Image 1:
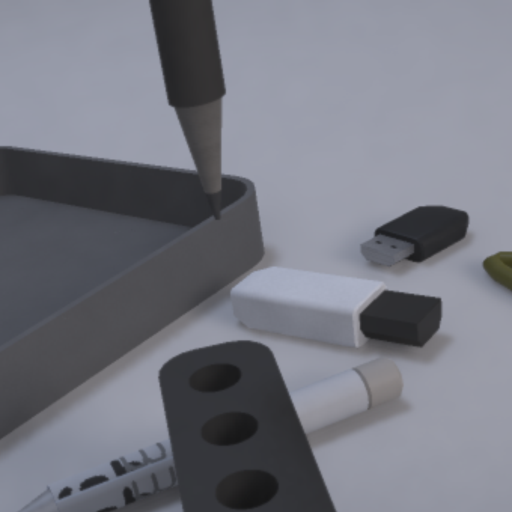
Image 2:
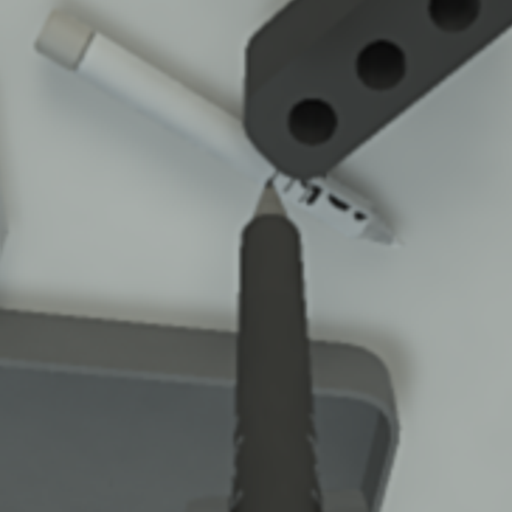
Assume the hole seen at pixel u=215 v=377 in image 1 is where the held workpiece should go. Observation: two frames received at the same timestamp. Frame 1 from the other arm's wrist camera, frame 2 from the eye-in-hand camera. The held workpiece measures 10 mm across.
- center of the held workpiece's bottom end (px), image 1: [217, 219]
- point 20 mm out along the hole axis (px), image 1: [197, 285]
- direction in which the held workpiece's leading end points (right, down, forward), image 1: [0.19, 0.81, 0.55]
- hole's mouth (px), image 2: [312, 122]
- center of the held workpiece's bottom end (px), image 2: [269, 181]
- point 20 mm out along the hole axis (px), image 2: [317, 162]
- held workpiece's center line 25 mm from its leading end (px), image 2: [271, 249]
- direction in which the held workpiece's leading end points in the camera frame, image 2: [-0.10, -0.60, 0.80]
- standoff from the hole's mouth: 28.9 mm
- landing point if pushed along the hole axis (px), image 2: [268, 119]
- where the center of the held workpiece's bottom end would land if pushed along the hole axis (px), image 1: [241, 354]

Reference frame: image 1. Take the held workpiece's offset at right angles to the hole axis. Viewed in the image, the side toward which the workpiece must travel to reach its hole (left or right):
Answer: Left

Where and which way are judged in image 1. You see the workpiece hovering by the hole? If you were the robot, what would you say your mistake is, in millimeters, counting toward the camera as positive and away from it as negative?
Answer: -7.0 mm

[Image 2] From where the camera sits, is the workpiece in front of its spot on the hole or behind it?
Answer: in front

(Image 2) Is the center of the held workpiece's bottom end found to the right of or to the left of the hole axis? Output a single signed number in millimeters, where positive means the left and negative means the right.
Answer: 9.1

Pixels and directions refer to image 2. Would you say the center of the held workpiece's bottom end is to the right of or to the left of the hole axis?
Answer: left
